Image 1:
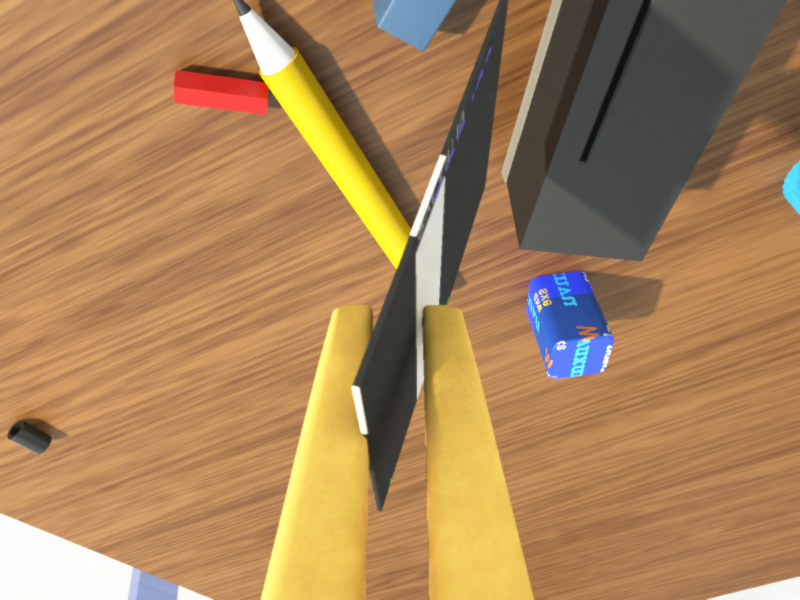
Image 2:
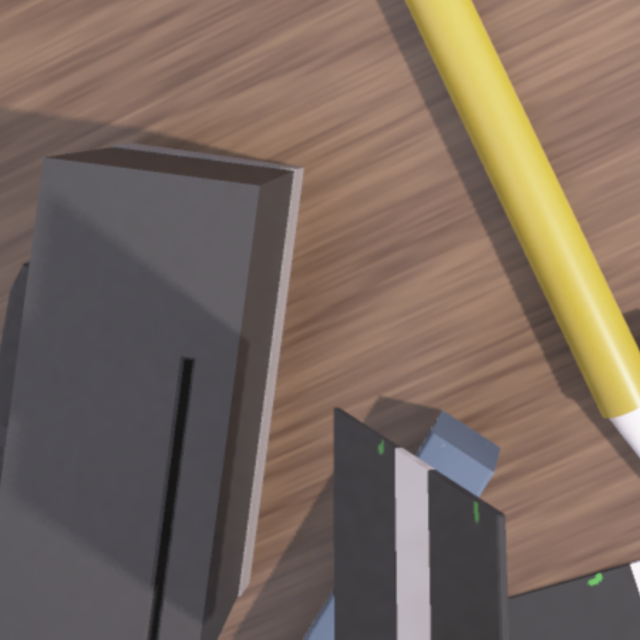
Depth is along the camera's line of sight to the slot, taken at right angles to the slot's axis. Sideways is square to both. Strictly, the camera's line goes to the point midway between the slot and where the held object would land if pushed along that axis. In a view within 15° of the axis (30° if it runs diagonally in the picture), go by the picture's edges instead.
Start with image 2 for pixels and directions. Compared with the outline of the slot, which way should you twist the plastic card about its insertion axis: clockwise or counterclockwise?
Twist it clockwise.
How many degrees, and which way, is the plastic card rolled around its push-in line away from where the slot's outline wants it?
7° counterclockwise.
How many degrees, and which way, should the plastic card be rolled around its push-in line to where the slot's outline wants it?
7° clockwise.
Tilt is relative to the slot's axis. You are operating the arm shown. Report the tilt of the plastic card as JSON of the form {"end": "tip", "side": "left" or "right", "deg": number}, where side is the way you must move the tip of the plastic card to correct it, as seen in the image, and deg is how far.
{"end": "tip", "side": "right", "deg": 11}
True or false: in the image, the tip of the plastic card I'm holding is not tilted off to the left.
False
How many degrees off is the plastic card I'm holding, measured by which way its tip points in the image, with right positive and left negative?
-11°
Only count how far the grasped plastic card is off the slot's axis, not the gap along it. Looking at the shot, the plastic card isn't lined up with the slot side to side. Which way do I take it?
Left
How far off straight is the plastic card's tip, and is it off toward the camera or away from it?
18°, away from the camera
